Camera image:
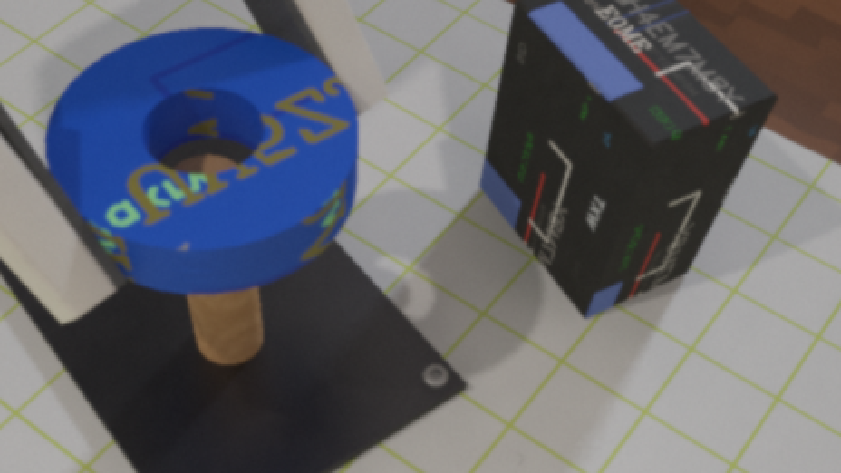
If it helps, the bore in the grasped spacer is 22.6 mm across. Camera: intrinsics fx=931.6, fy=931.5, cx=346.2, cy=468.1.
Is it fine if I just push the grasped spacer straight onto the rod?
Yes. It's lined up and straight, so slide it straight on.
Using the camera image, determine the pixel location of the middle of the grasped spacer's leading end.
[210, 178]
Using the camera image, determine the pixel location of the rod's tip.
[205, 184]
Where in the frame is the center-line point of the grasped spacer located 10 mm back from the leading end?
[204, 138]
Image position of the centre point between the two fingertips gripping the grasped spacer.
[234, 202]
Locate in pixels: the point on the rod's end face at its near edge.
[210, 215]
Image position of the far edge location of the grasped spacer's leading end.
[195, 79]
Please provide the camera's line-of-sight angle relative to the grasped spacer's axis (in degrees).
46 deg
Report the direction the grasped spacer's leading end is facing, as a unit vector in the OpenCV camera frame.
[-0.02, 0.47, 0.88]
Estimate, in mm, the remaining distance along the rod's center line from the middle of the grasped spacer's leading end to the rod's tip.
1.5 mm
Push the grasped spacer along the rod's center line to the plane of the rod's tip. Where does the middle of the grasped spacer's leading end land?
[211, 184]
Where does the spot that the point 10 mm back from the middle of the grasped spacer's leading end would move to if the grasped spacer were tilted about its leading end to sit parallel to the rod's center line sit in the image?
[204, 138]
